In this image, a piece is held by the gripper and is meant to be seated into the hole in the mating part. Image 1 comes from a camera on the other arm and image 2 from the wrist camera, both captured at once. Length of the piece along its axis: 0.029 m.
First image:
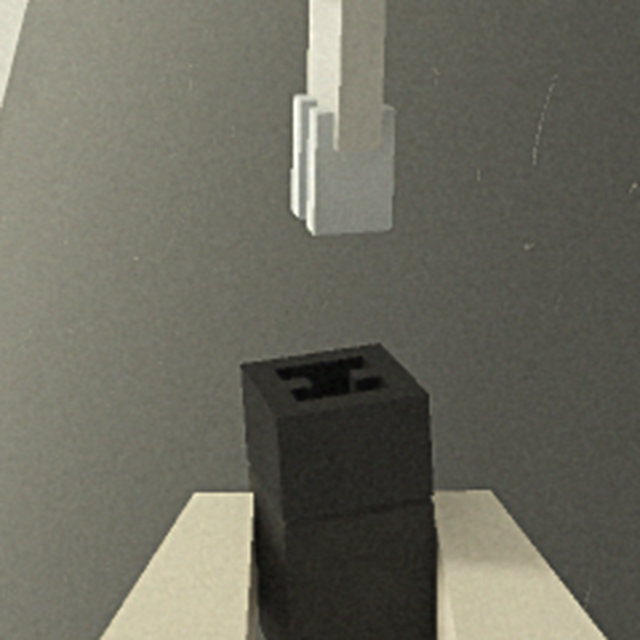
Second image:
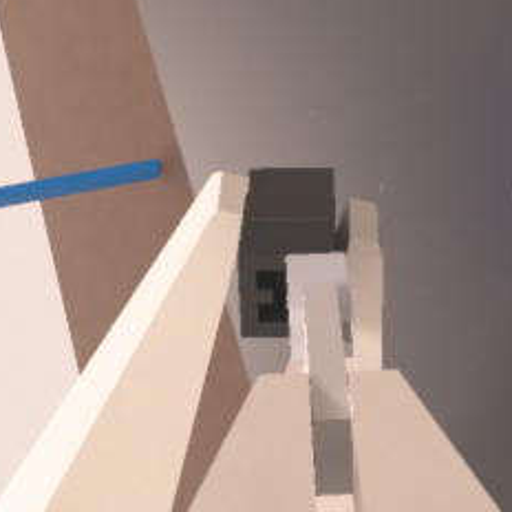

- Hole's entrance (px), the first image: (331, 378)
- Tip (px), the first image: (340, 221)
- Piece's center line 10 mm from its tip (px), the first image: (343, 106)
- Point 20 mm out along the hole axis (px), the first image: (315, 131)
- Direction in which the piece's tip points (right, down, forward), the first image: [-0.01, 0.98, 0.20]
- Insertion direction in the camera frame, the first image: [0.07, 0.98, 0.17]
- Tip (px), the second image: (316, 277)
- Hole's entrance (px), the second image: (286, 296)
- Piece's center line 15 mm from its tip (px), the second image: (324, 361)
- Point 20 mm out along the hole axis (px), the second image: (280, 396)
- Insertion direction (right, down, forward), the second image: [0.05, -0.32, 0.95]
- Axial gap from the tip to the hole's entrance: 10.1 mm
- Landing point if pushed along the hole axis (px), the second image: (317, 233)
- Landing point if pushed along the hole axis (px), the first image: (347, 335)
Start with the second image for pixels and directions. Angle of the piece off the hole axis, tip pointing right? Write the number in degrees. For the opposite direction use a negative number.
-4
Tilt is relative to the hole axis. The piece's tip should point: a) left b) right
b
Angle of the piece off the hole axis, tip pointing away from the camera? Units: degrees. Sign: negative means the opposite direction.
-3
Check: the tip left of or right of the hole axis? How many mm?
3.4 mm right
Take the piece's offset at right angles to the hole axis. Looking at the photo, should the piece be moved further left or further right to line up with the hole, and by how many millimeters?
Further left, 3.4 mm
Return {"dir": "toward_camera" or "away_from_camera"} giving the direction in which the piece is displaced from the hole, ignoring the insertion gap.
{"dir": "toward_camera"}
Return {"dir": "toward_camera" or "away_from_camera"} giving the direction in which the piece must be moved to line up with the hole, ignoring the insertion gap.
{"dir": "away_from_camera"}
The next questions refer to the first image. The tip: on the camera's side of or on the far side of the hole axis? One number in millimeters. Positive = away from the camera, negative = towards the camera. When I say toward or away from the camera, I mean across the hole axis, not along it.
9.7
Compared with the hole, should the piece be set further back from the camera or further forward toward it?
Further forward
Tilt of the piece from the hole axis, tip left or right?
Left
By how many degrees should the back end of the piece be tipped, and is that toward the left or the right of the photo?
5°, toward the left.
